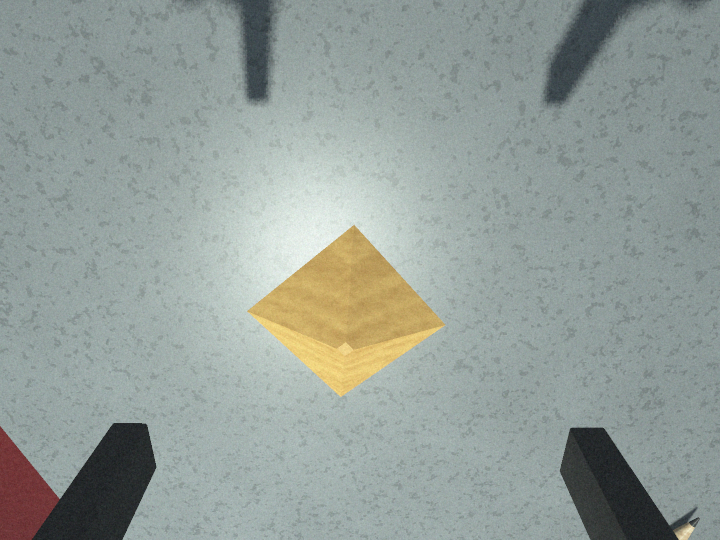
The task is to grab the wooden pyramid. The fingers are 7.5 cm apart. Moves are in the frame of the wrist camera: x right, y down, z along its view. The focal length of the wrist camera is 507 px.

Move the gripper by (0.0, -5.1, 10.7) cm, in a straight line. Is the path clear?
No.

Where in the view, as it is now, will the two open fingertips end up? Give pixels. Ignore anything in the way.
(265, 221) and (455, 223)

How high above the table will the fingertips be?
-1.5 cm

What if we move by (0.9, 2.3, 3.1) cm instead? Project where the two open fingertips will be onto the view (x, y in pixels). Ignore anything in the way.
(239, 495) and (547, 498)
